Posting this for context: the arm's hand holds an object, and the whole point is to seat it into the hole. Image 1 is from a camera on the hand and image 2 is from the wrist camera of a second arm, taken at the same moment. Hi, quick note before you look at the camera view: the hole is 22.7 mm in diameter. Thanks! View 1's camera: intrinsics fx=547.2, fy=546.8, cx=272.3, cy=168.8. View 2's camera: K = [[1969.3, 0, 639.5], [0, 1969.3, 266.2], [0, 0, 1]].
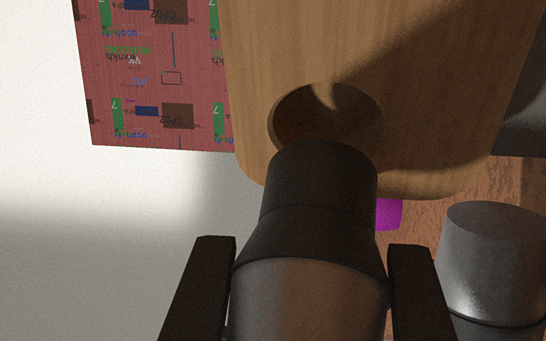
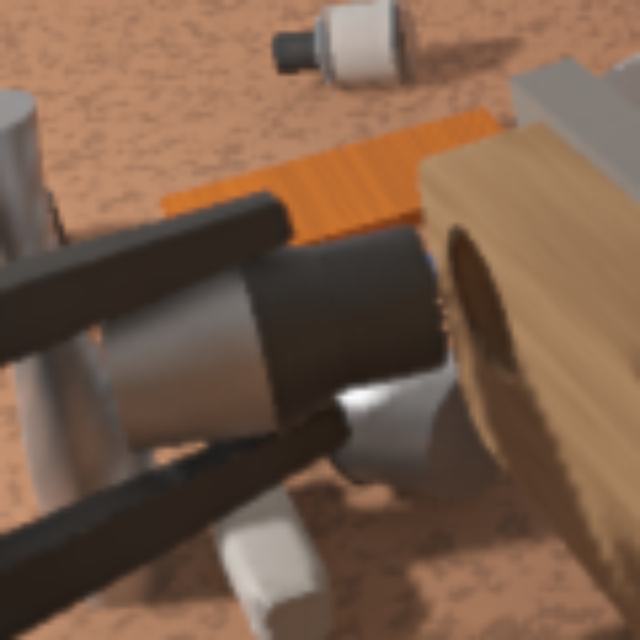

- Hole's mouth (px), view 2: [481, 304]
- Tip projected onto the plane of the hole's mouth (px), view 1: [323, 151]
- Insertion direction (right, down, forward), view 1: [0.11, -0.74, 0.66]
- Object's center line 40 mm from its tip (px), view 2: [158, 361]
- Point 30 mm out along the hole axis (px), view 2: [287, 373]
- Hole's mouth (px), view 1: [327, 129]
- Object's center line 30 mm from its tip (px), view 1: [306, 312]
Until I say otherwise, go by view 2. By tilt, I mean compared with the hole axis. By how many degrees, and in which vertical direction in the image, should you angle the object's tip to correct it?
6° up
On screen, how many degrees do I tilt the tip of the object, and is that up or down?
6°, up
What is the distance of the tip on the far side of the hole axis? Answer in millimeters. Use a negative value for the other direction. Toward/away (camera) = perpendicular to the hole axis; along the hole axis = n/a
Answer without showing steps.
5.3
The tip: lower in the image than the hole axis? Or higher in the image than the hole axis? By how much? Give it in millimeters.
Higher, 3.7 mm
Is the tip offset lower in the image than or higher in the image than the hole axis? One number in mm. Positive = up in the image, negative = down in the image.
3.7
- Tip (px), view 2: [429, 295]
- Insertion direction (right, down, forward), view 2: [0.89, -0.32, 0.32]
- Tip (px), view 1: [322, 171]
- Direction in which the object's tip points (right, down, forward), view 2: [0.94, -0.23, 0.24]
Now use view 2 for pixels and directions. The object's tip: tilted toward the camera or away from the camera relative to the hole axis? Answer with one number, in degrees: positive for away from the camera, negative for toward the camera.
-5
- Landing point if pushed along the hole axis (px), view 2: [464, 283]
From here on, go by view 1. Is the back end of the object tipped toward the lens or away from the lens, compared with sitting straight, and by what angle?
Away from the lens, 7°
